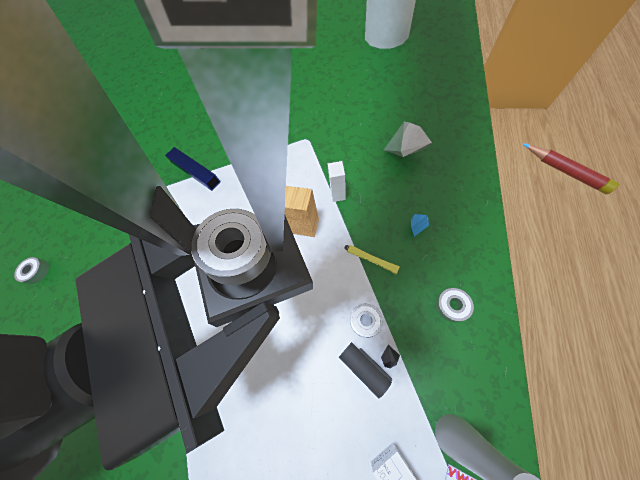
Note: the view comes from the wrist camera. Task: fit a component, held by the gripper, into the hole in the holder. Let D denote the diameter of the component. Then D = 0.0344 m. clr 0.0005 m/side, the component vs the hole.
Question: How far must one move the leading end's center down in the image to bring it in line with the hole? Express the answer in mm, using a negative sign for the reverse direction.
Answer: 2.2
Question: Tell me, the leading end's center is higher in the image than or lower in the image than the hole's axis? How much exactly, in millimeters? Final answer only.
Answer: higher, 2.2 mm
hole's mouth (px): [242, 264]
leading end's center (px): [236, 251]
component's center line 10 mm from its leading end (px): [231, 243]
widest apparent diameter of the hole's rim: 69 px
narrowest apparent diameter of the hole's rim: 60 px
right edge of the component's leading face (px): [271, 252]
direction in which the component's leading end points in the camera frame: [-0.03, 0.45, 0.89]
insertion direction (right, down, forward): [-0.01, 0.44, 0.90]
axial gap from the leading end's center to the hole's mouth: 12.5 mm
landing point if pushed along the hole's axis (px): [242, 260]
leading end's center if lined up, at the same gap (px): [236, 255]
